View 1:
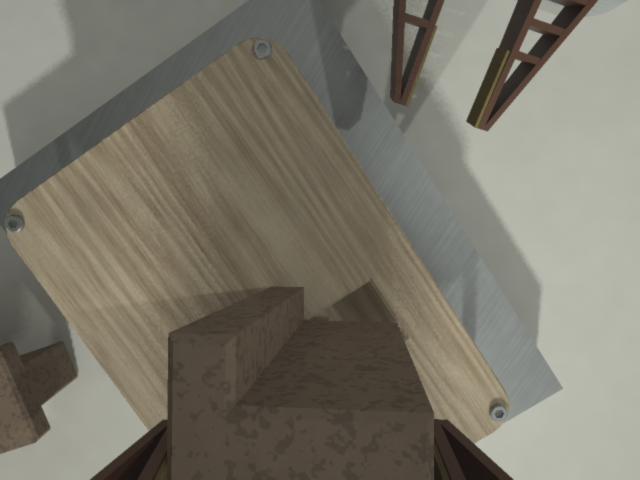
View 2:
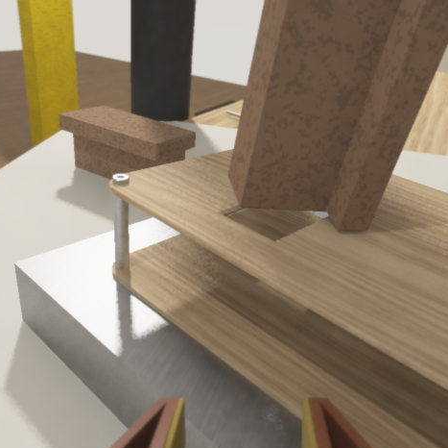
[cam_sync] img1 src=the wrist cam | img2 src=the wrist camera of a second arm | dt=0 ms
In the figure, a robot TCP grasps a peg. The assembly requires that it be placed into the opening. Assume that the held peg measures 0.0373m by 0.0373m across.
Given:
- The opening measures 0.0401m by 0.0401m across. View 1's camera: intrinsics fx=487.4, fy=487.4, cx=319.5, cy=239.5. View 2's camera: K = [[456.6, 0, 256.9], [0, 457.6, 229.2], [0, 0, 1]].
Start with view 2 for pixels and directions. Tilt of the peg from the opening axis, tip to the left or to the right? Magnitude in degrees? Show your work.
Tip at [289, 197]
50 mm back along its center line: [339, 31]
If it were straight, that would be at [318, 24]
The difference has a component of 21.8 px to the right
At about 3.85 px/mm, that's 21.8 / 3.85 = 5.7 mm
Its rear end leans asin(5.7 / 50) = 7° that way, so its tip points to the left
Answer: left, 7°

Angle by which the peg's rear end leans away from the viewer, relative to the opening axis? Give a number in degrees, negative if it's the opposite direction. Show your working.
If it were straight, the peg would be seen about 67° from end-on
It's seen about 62° from end-on
Its rear end leans 67 - 62 = 5° toward the viewer, so its tip points away from the viewer
Answer: -5

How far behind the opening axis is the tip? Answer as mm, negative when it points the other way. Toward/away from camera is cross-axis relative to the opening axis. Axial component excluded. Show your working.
View 2: tip at [289, 197], opening at [289, 208]
View 1: tip at [333, 349], opening at [332, 344]
Let g be the gap along the axis, d the offset away from view 2's camera, and s the offset to the right in view 2
s ≈ -0.4 mm
In view 2 it looks 3.5 mm out along the axis: 0.91 g + 0.41 d = 3.5
In view 1 it looks 1.7 mm out along the axis: 0.33 g + 0.87 d - 0.37 s = 1.7
Solving: g = 3.7 mm, d = 0.4 mm
Answer: 0.4

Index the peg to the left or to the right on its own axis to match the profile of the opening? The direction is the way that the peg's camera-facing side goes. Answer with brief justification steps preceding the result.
Across its tip, its midline runs from [236, 193] to [338, 199]
Matched to the opening, that would run from [253, 212] to [320, 184]
So it's rolled about 33° to the left
Answer: right
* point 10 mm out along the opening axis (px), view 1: [332, 355]
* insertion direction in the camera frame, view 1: [0.03, -0.13, 0.99]
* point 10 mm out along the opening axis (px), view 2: [294, 178]
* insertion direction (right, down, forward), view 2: [-0.12, 0.88, 0.46]
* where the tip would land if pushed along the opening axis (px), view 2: [287, 207]
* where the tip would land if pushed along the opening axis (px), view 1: [333, 345]

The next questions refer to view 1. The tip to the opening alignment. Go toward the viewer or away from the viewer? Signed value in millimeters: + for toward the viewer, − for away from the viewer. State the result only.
0.5
